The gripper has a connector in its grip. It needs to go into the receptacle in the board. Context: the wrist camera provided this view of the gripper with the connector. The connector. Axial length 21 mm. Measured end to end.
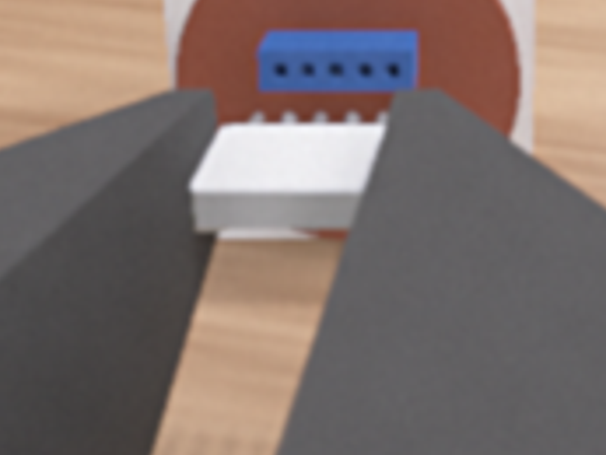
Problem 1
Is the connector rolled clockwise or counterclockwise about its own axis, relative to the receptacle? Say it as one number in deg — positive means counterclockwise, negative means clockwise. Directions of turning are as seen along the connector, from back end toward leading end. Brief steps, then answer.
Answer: Across its leading end, its midline runs from (252, 119) to (389, 119)
Matched to the receptacle, that would run from (252, 119) to (389, 119)
So it's rolled about 0°
Answer: 0
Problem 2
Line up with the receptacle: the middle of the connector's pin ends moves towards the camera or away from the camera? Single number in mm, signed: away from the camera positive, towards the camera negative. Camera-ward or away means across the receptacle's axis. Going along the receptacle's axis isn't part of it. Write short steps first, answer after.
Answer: Leading end at (321, 119), receptacle at (336, 71)
Gap along the axis ≈ 14.5 mm
Pushed straight in, it lands at (337, 72)
Its miss has a component of 1.0 px away from the camera
Scale that way ≈ 7.5 px/mm
Offset = 1.0 / 7.5 = 0.1 mm
Answer: -0.1
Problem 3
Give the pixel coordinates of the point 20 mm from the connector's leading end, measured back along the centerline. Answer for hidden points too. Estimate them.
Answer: (292, 205)
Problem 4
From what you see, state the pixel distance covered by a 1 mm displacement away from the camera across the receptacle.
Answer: 7.5
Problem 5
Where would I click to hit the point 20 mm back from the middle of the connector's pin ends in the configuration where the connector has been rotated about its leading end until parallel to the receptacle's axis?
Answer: (292, 205)
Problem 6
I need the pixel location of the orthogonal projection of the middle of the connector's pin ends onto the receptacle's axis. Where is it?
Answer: (320, 118)
